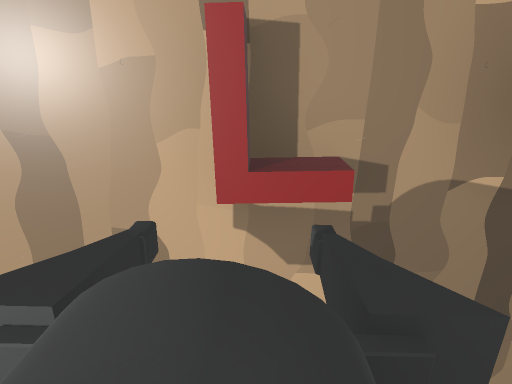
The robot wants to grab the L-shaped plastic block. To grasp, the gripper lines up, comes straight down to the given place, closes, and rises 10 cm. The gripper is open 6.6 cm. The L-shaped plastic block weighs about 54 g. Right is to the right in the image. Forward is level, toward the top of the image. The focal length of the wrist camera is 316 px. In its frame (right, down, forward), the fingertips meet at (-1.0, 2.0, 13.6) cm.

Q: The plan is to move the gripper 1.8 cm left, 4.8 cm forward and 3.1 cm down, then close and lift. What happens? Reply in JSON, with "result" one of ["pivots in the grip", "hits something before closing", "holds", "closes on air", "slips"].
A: {"result": "holds"}

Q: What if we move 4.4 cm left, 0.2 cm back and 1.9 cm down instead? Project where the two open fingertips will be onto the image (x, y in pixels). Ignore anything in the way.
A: (80, 222) and (214, 225)
